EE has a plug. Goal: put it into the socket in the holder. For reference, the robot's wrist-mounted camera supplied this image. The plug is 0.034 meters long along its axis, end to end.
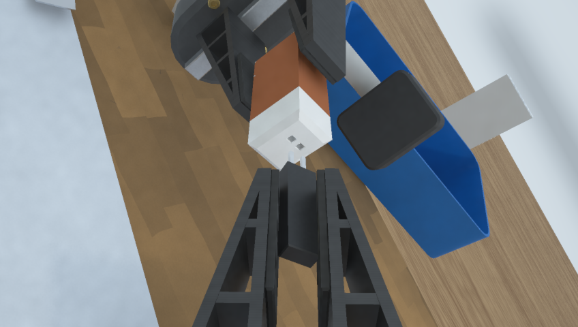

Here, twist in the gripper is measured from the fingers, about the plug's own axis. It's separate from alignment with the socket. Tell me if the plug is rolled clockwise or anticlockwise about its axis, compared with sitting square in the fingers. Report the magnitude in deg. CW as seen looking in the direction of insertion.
29.7 degrees clockwise
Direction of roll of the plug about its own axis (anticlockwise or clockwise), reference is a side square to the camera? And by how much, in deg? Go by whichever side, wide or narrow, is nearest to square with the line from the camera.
31.1 degrees clockwise
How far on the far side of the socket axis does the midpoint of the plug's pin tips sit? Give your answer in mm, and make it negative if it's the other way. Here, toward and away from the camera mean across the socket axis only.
-1.4
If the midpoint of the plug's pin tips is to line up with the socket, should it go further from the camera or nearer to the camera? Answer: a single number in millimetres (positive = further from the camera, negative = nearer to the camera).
1.4
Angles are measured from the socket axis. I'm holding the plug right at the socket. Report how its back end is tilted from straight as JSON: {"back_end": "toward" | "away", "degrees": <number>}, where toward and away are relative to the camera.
{"back_end": "toward", "degrees": 2.1}
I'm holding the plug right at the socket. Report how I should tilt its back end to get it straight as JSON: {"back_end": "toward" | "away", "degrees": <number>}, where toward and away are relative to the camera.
{"back_end": "away", "degrees": 2.1}
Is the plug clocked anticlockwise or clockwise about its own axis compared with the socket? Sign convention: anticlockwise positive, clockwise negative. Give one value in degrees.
20.1
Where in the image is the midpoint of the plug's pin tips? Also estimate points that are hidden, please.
(296, 155)
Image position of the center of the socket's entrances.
(295, 143)
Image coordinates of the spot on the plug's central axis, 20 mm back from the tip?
(298, 209)
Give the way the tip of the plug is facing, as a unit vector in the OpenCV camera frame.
[-0.01, -0.64, 0.77]
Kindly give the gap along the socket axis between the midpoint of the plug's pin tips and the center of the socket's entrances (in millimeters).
6.6
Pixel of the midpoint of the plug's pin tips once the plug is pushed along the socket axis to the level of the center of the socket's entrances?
(296, 139)
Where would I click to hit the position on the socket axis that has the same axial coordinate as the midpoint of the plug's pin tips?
(296, 159)
